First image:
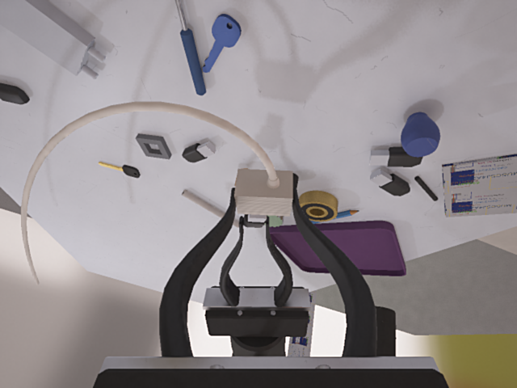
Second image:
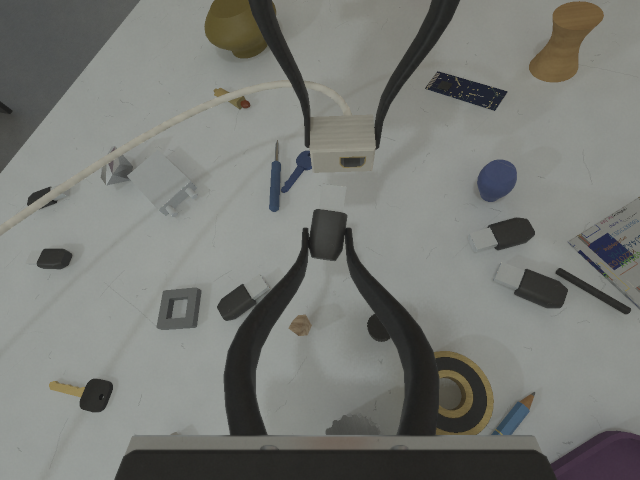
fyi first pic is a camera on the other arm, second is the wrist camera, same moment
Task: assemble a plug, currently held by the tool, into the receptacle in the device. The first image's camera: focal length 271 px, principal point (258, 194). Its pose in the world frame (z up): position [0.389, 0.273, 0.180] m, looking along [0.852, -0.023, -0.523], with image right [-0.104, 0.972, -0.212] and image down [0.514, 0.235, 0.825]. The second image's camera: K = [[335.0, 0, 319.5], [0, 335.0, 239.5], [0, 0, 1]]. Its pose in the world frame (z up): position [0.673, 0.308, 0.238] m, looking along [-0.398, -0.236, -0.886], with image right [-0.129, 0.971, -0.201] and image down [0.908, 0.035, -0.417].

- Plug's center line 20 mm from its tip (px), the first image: (255, 218)
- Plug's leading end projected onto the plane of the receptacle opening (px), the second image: (334, 162)
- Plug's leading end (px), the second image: (334, 187)
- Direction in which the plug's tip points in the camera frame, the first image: [0.12, -0.28, -0.95]
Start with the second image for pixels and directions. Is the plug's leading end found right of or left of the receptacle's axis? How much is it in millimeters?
10.5 mm left
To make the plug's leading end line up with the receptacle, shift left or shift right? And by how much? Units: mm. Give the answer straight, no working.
10.5 mm right
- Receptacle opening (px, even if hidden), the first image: (272, 202)
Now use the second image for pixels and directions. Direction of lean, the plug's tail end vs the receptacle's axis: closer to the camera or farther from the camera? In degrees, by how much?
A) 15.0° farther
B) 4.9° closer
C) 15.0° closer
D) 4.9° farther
A
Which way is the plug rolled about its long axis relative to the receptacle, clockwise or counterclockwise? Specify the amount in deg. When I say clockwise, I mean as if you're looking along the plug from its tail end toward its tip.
3.2° clockwise
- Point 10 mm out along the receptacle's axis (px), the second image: (353, 176)
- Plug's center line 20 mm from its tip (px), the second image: (329, 222)
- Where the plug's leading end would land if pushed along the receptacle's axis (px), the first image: (257, 202)
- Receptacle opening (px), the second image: (352, 162)
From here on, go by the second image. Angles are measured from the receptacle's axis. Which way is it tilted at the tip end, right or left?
right
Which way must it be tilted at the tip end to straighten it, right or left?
left
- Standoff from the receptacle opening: 16.6 mm
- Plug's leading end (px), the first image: (258, 213)
